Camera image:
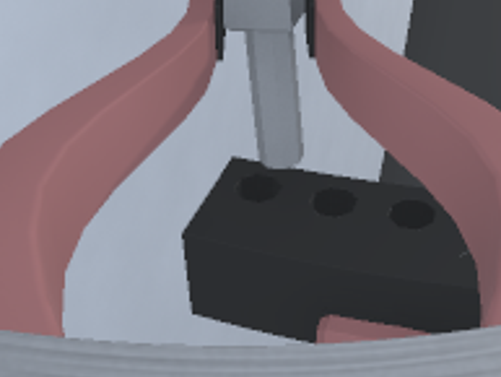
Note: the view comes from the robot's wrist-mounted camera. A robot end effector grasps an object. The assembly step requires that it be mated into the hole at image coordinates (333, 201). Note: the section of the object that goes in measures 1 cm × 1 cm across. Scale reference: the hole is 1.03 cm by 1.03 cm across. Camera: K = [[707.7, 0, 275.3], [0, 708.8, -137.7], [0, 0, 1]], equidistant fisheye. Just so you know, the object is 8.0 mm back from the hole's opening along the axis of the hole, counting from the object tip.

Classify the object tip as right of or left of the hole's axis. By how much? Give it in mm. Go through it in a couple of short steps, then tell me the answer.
Tip at (281,157), hole at (333,201)
Gap along the axis ≈ 8.0 mm
Pushed straight in, it lands at (281,182)
Its miss has a component of 52.2 px left
Scale that way ≈ 4.2 px/mm
Offset = 52.2 / 4.2 = 12.4 mm
=> left, 12.4 mm

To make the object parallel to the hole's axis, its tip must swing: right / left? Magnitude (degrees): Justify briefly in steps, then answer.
Tip at (281,157)
30 mm back along its center line: (270,44)
If it were straight, that would be at (280,48)
The difference has a component of 10.3 px left
At about 4.55 px/mm, that's 10.3 / 4.55 = 2.3 mm
Its back end leans asin(2.3 / 30) = 4° that way, so its tip points right
=> left, 4 degrees

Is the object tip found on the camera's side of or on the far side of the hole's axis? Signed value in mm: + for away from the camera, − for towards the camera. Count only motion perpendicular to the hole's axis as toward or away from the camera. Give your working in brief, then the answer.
Tip at (281,157), hole at (333,201)
Gap along the axis ≈ 8.0 mm
Pushed straight in, it lands at (281,182)
Its miss has a component of 18.4 px away from the camera
Scale that way ≈ 2.62 px/mm
Offset = 18.4 / 2.62 = 7.0 mm
=> 7.0
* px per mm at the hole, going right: 4.3
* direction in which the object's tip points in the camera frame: [0.08, 0.98, 0.16]
